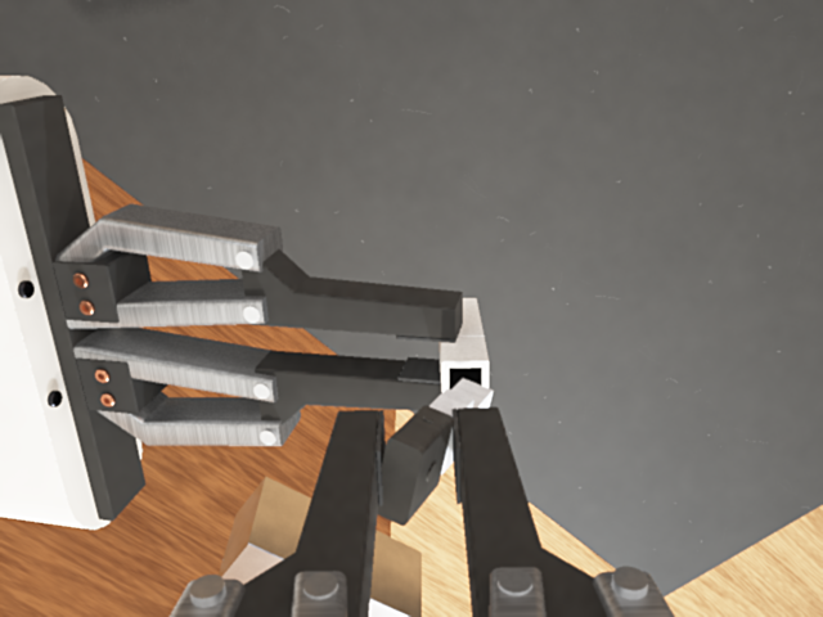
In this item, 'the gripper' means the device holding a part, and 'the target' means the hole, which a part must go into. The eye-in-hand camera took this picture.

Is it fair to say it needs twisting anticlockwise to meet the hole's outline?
Yes
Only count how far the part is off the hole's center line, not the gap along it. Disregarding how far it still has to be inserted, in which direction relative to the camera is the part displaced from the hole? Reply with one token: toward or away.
toward
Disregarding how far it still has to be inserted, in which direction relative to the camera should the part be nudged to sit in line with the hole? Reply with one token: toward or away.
away
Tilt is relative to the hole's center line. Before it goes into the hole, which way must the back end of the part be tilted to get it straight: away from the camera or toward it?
The back end must be tilted 8.9° away from the camera.
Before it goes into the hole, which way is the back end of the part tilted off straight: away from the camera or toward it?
The back end is tilted 8.9° toward the camera.
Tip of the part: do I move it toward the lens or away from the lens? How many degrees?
Toward the lens, 8.9°
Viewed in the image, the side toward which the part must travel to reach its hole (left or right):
Left
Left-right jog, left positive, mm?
1.7 mm
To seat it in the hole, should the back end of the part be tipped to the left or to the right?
right
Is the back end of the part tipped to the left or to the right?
left
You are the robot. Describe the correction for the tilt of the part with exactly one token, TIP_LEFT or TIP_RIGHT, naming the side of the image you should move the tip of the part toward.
TIP_LEFT
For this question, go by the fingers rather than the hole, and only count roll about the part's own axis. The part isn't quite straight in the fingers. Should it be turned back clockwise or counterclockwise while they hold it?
It should be turned back counterclockwise, 13.2 degrees.
